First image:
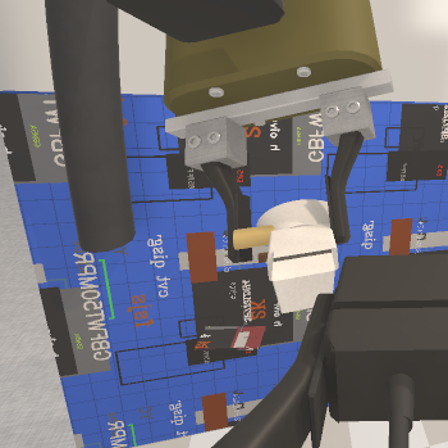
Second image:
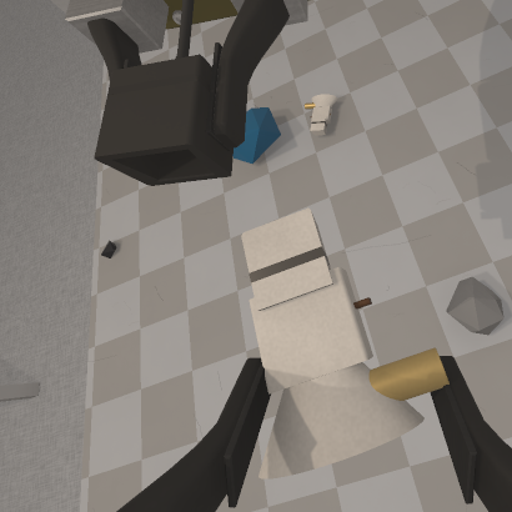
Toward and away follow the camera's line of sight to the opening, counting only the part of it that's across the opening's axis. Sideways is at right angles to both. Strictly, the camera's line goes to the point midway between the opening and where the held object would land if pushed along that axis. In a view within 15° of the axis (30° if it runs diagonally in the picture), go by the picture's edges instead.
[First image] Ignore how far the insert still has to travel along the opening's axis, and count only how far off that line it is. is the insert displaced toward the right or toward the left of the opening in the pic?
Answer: toward the left

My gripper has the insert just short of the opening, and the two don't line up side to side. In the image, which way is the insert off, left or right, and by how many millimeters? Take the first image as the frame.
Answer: Left, 21.5 mm

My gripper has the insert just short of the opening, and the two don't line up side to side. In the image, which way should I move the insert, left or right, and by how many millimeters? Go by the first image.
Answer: Right, 21.5 mm

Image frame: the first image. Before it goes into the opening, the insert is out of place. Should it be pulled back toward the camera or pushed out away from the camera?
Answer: Pulled back

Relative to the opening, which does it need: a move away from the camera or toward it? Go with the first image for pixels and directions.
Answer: toward

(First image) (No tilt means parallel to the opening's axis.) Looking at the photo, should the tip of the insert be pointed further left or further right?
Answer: It should be pointed further left.
